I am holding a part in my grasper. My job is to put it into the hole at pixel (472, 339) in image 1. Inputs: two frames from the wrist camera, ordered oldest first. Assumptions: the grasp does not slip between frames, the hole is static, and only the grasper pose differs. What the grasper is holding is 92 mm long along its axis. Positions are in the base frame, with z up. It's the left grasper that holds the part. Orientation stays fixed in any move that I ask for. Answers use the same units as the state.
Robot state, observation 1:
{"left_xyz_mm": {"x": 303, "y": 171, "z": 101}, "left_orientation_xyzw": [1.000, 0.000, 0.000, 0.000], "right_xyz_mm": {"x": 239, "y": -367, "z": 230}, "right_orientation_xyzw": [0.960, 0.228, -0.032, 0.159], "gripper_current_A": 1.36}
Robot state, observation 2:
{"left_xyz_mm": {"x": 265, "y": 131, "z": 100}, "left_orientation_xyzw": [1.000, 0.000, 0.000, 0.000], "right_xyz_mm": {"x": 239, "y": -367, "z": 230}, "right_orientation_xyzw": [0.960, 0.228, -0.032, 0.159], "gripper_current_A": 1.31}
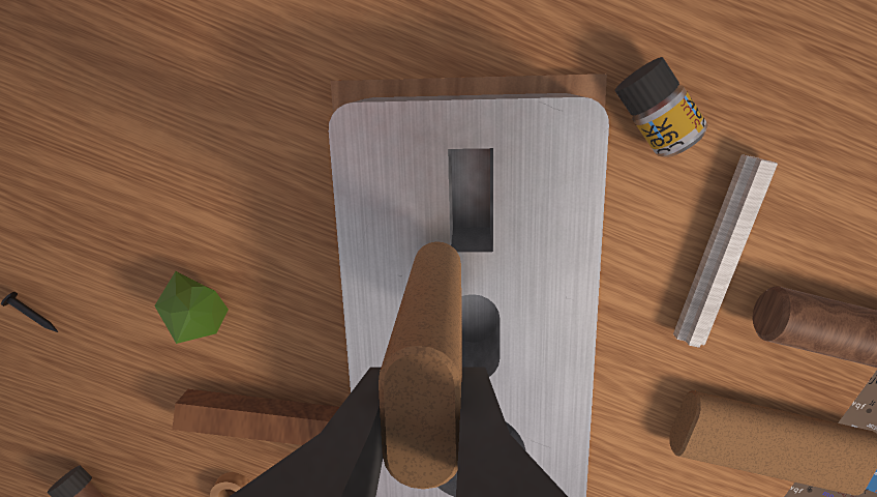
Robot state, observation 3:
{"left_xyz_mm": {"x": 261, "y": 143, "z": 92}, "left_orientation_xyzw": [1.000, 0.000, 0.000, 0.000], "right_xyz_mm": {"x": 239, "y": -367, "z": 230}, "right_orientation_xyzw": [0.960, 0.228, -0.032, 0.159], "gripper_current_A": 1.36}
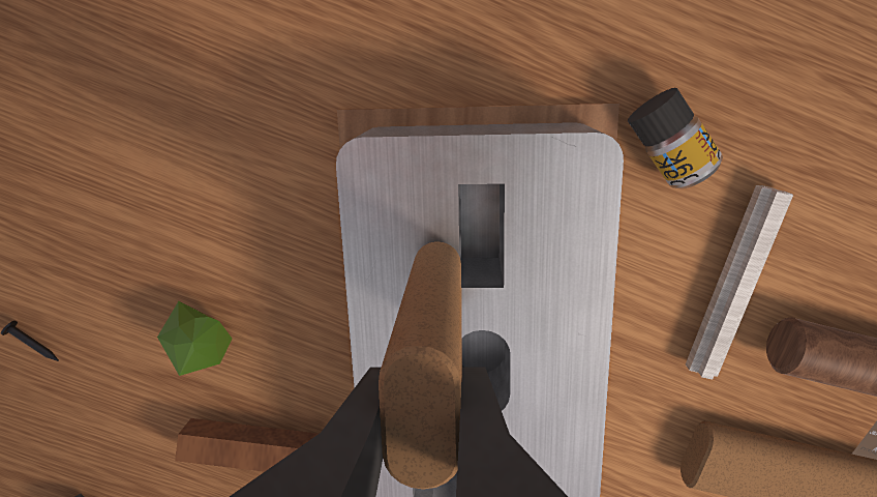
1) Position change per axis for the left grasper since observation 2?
{"x": -4, "y": 12, "z": -8}

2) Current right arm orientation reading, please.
[0.960, 0.228, -0.032, 0.159]
